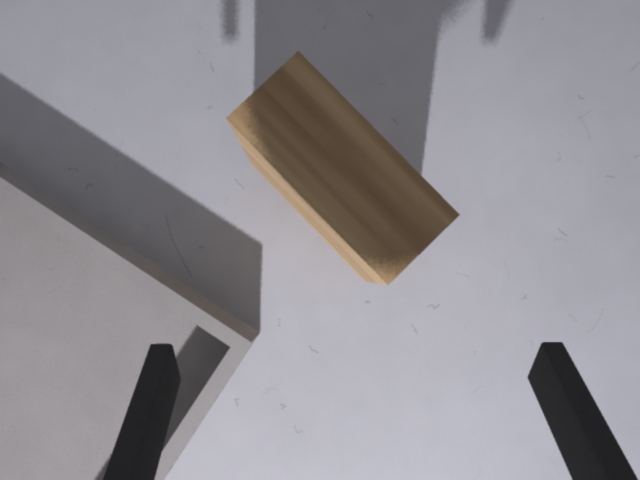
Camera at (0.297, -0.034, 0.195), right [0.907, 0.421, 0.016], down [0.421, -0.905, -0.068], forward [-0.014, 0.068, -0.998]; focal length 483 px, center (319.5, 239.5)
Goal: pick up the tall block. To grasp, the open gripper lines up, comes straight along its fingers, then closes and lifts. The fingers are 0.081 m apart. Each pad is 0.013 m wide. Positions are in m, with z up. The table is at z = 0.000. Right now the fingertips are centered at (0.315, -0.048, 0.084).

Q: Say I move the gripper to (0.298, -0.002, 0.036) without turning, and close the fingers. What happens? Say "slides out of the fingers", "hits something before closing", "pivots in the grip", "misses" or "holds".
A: holds

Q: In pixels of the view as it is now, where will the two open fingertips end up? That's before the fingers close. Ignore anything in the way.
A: (233, 187) and (475, 187)
